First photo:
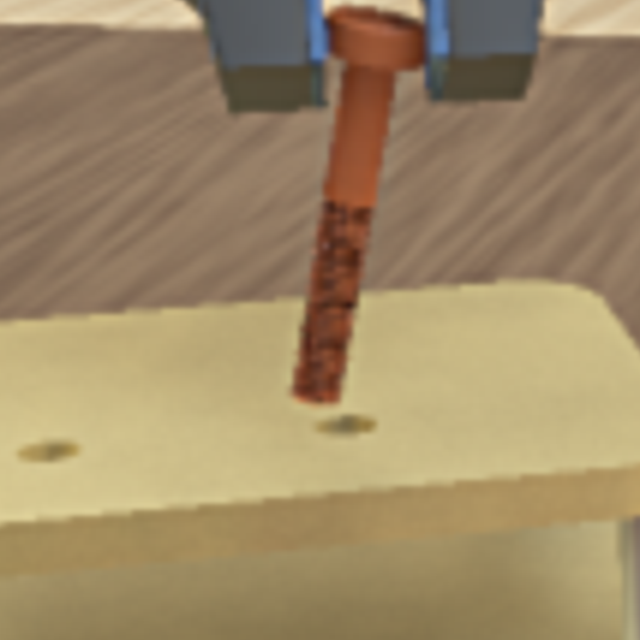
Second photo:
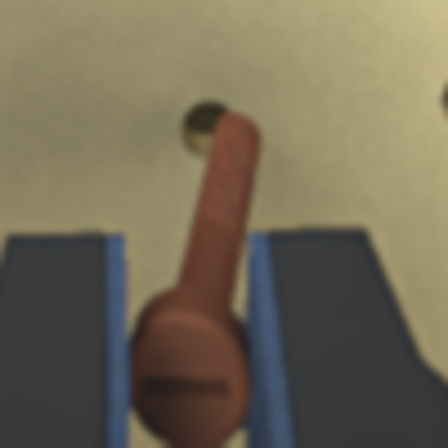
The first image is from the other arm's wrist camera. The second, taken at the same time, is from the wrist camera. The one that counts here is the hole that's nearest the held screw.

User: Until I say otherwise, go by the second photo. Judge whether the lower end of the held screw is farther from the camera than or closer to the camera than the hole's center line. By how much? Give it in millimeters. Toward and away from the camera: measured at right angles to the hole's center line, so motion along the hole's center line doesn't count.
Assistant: 0 mm
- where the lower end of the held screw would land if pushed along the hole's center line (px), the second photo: [235, 121]
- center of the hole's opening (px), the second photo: [209, 130]

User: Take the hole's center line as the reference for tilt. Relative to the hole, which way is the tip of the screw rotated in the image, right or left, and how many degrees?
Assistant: Right, 12 degrees

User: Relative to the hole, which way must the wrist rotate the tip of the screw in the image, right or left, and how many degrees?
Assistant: Left, 12 degrees
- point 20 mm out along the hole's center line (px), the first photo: [333, 217]
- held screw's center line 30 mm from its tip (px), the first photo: [368, 83]
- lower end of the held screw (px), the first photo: [315, 398]

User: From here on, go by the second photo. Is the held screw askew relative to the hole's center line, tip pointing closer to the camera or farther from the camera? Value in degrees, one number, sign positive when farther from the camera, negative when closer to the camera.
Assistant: 3

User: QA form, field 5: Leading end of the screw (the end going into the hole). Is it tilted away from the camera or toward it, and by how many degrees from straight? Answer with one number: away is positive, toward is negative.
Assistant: 3°
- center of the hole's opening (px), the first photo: [346, 425]

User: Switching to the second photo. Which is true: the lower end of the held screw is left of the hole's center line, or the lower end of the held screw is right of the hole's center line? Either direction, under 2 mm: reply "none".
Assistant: right
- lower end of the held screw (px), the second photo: [238, 136]
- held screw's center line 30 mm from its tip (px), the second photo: [196, 331]
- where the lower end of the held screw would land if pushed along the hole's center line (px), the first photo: [317, 429]
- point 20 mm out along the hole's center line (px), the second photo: [229, 248]

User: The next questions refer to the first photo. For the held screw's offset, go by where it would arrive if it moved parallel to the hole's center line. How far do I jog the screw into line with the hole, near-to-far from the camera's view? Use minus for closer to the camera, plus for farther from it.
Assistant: +1 mm
